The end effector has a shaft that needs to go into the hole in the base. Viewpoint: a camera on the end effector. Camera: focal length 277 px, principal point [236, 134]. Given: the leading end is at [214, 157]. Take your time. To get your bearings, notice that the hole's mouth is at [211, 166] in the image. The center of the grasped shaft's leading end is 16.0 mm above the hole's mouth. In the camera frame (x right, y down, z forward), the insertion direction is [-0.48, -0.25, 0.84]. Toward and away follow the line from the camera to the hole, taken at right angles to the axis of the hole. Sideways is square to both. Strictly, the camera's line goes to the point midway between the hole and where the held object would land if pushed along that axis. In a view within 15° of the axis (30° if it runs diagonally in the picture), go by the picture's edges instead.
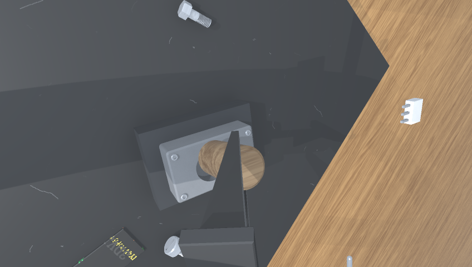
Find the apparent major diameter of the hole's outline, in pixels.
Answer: 33 px
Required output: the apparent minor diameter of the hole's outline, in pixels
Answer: 27 px
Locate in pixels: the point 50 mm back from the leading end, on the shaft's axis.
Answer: [241, 166]
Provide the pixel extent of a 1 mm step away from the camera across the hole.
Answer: 1.0
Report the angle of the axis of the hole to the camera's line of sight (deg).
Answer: 32°
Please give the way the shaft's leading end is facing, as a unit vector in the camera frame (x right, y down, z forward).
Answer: [-0.41, -0.04, 0.91]
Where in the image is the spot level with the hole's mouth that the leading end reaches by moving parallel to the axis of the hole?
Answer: [206, 151]
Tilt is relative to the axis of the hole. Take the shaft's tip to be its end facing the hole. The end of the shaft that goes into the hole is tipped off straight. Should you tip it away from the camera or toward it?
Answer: toward
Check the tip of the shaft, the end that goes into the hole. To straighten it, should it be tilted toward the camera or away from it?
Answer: Toward the camera
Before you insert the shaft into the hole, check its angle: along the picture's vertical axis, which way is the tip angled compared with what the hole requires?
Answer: Down
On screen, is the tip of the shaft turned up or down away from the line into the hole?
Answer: down
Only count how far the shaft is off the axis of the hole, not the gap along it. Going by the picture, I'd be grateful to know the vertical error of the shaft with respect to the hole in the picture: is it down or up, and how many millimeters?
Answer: Up, 7.0 mm
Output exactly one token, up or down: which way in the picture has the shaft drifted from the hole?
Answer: up
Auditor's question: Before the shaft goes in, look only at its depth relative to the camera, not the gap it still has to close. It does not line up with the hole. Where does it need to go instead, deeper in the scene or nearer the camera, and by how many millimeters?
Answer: Deeper in the scene, 13.3 mm
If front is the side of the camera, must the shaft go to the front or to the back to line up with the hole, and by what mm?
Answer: To the back, 13.3 mm.
